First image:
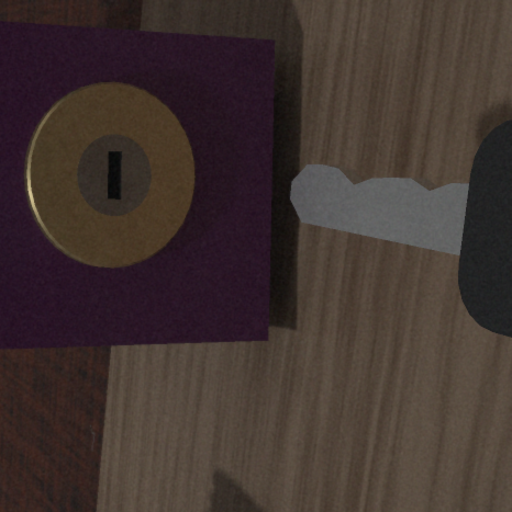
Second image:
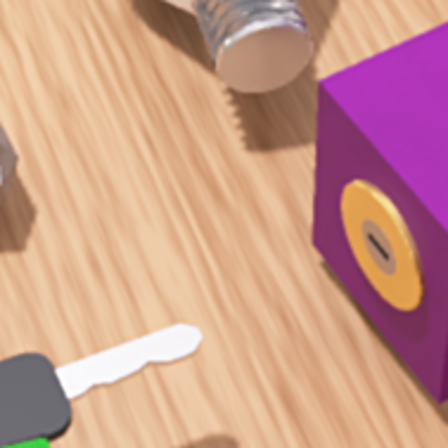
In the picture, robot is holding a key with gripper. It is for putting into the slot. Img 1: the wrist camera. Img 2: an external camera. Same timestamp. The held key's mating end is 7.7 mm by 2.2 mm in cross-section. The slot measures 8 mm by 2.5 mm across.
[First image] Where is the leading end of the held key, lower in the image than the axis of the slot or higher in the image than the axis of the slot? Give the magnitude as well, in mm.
lower, 4 mm

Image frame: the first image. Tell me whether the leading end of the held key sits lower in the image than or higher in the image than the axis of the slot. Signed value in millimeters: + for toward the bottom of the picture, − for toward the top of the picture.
+4

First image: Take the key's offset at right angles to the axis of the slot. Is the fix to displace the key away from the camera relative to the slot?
No

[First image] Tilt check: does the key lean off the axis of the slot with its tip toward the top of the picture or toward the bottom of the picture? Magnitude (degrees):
up, 7°

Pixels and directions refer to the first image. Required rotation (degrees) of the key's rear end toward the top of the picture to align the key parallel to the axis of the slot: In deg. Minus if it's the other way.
+7
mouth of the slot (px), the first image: x=114, y=175
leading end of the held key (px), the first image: x=298, y=190
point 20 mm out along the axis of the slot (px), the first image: x=172, y=169
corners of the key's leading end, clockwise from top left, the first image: x=291, y=181, x=305, y=181, x=304, y=199, x=290, y=199
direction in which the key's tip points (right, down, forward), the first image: [-0.32, -0.19, 0.93]
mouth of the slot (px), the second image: x=378, y=247
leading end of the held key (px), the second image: x=199, y=335
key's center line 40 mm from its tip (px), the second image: x=26, y=400
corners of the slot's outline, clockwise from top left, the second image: x=369, y=231, x=389, y=256, x=388, y=263, x=368, y=238
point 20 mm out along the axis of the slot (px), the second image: x=303, y=285
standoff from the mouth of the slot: 44 mm
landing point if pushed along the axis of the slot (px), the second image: x=368, y=251
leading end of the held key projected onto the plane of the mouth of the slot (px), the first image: x=144, y=198
